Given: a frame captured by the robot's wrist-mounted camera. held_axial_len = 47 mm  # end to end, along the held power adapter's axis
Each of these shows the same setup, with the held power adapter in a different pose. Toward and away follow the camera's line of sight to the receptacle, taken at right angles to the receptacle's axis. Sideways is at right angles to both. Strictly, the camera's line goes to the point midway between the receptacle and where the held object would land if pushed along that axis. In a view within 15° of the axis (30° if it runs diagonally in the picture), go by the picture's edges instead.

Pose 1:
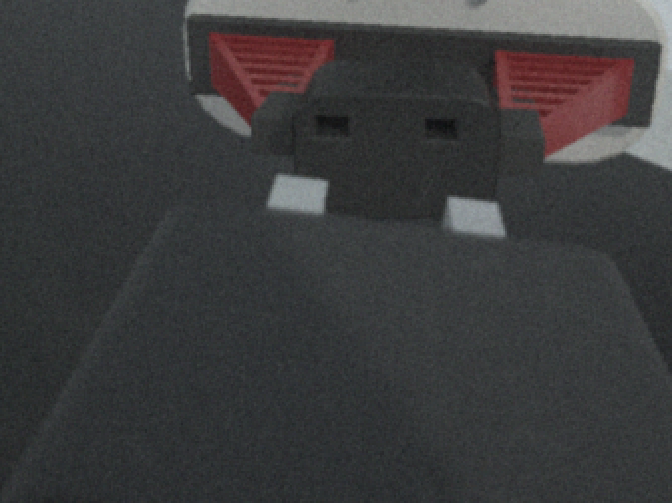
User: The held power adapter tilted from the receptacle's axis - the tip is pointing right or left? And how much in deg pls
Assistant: left, 1 degree
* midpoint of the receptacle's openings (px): [386, 129]
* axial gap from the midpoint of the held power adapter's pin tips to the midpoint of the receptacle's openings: 39.9 mm

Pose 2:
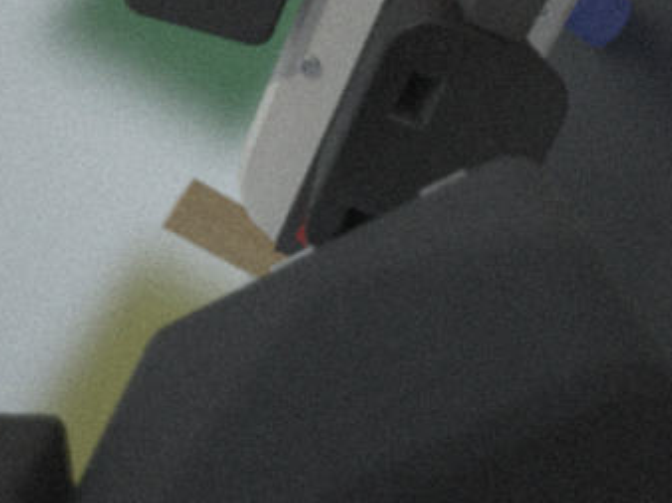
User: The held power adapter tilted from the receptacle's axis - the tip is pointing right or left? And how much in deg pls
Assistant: left, 1 degree
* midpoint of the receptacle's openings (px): [384, 167]
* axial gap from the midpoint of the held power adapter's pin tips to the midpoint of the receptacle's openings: 6.5 mm

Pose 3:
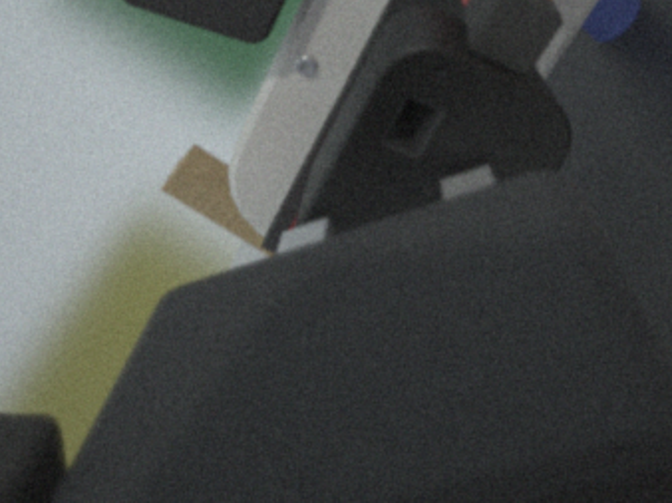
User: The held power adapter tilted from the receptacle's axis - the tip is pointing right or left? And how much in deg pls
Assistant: 0 degrees
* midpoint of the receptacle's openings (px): [375, 194]
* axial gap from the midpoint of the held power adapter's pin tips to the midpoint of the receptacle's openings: 2.0 mm

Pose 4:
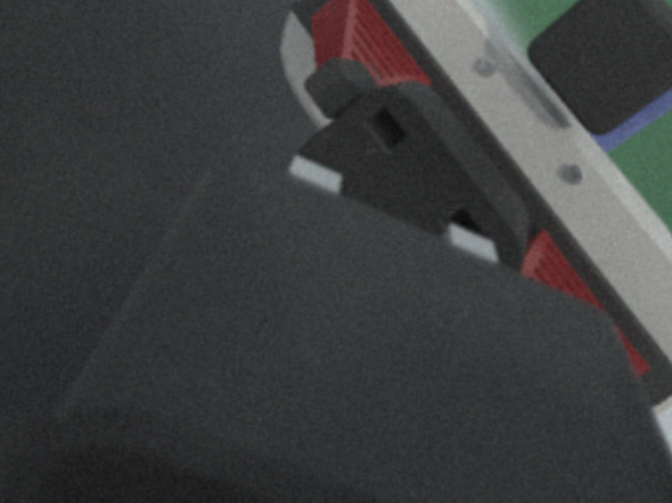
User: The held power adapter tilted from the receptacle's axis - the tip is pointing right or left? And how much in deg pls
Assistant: left, 13 degrees
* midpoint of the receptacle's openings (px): [424, 178]
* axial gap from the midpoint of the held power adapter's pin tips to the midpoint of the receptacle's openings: 27.2 mm

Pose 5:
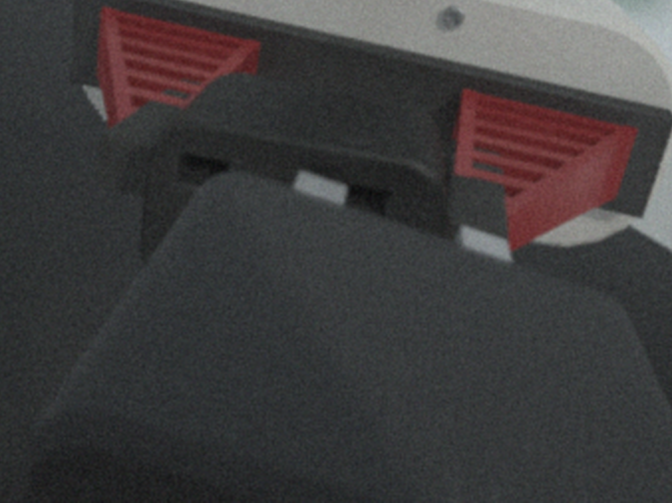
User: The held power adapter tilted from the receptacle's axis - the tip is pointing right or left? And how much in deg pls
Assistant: right, 1 degree
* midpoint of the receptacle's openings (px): [282, 188]
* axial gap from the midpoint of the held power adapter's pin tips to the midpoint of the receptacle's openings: 2.3 mm

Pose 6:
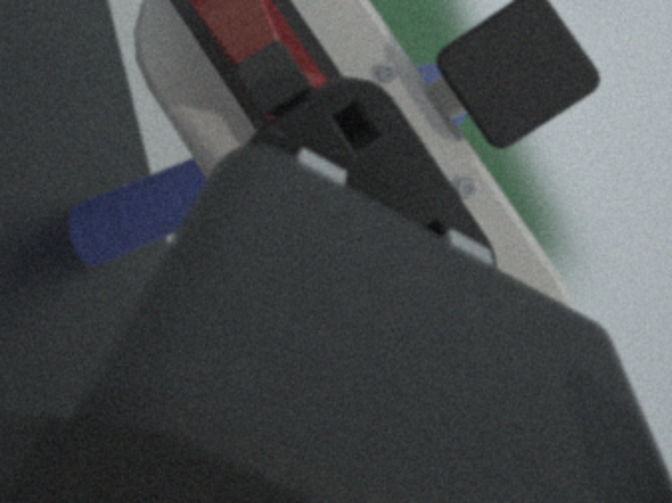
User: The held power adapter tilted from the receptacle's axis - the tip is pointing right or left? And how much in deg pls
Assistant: right, 9 degrees
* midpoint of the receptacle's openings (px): [396, 186]
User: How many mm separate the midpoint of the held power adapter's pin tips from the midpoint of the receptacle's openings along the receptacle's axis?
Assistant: Hard to tell from nearly end-on: roughly 8 to 19 mm. A look from the side would settle it.

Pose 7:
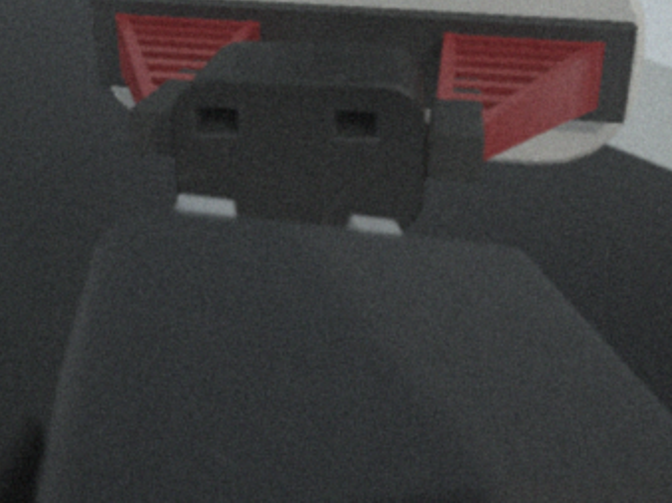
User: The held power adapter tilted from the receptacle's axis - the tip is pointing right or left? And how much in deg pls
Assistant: left, 19 degrees
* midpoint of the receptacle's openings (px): [285, 123]
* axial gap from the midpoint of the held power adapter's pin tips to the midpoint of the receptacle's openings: 21.2 mm

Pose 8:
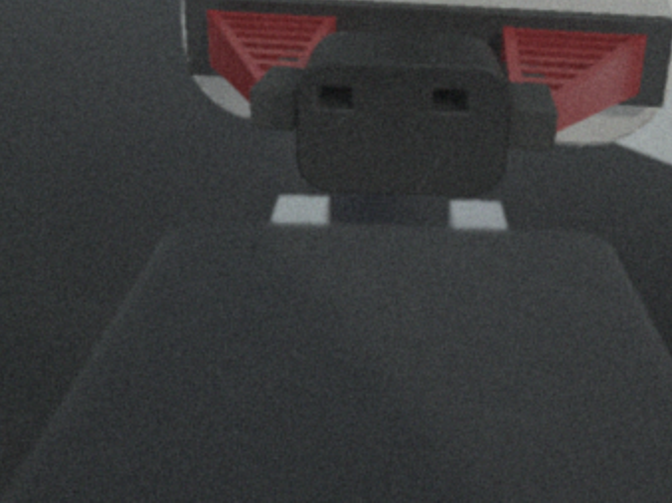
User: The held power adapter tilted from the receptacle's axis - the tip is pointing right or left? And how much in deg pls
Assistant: 0 degrees
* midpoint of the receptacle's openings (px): [392, 100]
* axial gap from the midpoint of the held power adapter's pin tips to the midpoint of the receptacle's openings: 36.5 mm
